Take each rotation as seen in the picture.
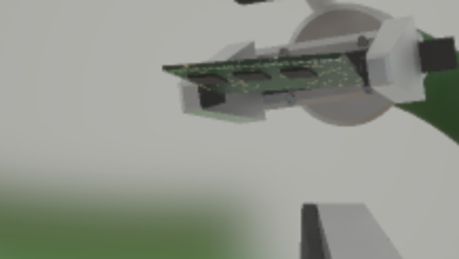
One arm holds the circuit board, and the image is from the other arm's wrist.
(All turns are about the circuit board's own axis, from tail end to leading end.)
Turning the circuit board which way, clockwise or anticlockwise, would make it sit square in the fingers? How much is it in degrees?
anticlockwise, 4°
